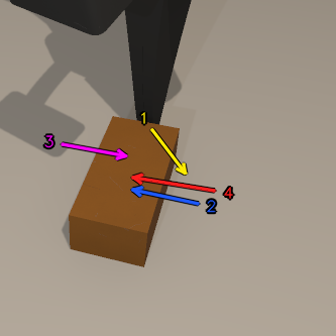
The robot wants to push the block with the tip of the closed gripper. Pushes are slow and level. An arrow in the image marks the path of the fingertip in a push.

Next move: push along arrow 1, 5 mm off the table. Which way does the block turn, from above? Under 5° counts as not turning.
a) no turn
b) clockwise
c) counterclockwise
b
